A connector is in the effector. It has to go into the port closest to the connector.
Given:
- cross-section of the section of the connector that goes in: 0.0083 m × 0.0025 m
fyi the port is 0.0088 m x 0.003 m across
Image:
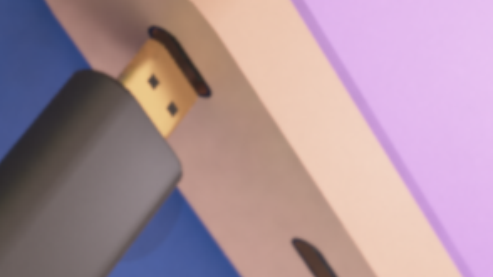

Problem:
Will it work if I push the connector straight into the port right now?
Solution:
Yes. It's lined up and straight, so slide it straight in.
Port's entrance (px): [180, 62]
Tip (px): [173, 69]
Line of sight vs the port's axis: 64 degrees
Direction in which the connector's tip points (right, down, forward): [0.63, -0.67, 0.39]
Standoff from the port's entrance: 1.0 mm
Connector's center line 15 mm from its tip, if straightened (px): [80, 185]
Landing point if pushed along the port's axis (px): [179, 61]
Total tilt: 0 degrees
